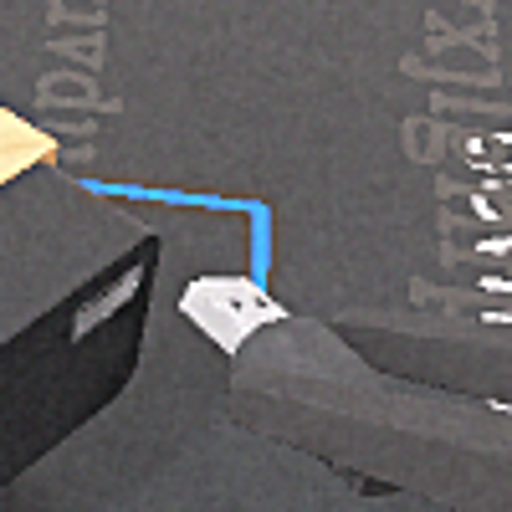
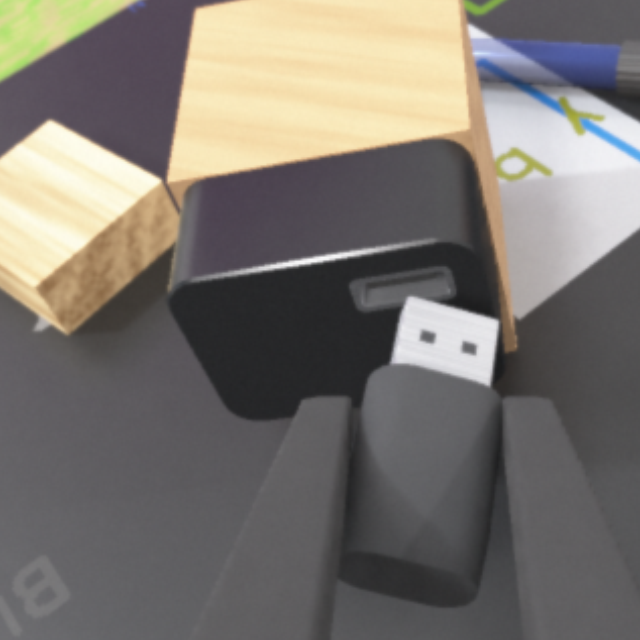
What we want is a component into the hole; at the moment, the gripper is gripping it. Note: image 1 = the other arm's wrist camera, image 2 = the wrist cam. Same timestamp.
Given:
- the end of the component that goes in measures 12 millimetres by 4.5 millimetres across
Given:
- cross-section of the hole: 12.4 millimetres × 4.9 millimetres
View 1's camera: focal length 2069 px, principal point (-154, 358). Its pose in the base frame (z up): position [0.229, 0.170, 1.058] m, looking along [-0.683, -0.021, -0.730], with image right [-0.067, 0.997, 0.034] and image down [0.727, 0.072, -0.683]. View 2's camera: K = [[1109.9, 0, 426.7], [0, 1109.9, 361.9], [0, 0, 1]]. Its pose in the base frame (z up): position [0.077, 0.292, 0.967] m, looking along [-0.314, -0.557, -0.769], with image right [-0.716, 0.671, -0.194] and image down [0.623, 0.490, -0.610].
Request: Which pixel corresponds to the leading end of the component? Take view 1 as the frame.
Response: (211, 291)
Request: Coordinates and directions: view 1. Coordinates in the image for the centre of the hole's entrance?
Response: (106, 302)
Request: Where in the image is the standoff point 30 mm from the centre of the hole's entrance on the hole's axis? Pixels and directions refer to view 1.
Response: (280, 421)
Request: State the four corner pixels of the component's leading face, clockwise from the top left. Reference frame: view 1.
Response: (192, 279), (246, 276), (230, 302), (176, 306)
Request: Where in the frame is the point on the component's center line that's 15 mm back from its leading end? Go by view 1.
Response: (287, 359)
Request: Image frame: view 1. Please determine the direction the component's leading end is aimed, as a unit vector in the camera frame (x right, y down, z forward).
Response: [-0.57, -0.62, 0.55]
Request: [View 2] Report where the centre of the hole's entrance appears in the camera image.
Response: (403, 289)
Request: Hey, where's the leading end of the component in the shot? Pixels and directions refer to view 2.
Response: (449, 317)
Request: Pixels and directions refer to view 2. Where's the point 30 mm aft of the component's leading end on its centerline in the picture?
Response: (413, 525)
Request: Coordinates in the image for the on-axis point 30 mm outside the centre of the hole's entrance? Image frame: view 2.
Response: (407, 471)
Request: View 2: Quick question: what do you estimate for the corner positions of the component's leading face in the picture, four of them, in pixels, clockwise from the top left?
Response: (408, 294), (500, 319), (489, 339), (400, 315)
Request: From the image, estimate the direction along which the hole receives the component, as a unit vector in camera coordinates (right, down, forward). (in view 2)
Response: [-0.03, -0.78, 0.63]
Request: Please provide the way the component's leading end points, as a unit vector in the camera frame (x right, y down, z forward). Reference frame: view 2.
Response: [0.15, -0.79, 0.59]
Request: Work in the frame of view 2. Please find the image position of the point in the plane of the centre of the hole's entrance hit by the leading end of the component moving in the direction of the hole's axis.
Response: (445, 251)
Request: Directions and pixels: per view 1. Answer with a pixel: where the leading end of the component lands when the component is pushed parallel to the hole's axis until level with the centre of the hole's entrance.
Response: (145, 247)
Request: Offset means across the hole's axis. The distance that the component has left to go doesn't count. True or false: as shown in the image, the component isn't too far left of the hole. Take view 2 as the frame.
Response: True
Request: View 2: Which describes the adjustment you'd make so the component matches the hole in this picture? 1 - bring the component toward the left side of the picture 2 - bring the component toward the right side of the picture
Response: 1
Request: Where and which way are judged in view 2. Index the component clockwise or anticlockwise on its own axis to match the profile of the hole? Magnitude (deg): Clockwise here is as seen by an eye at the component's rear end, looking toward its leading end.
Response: anticlockwise, 25.5°
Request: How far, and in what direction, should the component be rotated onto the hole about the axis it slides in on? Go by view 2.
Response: 25.5 degrees counterclockwise
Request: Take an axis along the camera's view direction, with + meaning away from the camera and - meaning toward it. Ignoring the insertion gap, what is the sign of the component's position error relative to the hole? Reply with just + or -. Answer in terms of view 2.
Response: -
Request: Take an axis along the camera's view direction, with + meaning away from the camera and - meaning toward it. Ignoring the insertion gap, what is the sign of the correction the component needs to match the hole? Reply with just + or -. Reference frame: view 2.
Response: +
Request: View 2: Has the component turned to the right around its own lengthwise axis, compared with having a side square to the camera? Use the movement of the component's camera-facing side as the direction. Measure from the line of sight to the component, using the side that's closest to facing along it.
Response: yes
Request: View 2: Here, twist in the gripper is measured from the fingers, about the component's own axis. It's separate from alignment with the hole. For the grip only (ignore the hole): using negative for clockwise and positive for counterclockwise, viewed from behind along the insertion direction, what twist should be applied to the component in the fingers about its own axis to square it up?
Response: 14.2°
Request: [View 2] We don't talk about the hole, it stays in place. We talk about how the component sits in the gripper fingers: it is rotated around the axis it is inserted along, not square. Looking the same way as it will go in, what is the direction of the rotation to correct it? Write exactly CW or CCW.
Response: CCW
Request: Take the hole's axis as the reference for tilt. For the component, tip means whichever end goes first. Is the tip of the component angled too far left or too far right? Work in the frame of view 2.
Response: Too far right
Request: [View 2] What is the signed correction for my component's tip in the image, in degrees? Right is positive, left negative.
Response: -10.3°
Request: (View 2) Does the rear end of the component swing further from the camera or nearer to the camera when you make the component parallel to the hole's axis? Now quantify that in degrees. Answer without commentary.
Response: nearer, 1.9°
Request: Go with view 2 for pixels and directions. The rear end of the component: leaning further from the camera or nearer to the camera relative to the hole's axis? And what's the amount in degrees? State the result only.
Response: further, 1.9°
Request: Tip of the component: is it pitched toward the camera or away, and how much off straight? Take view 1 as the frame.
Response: Away, 6.9°
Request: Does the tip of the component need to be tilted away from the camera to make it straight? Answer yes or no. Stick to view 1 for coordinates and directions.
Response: no
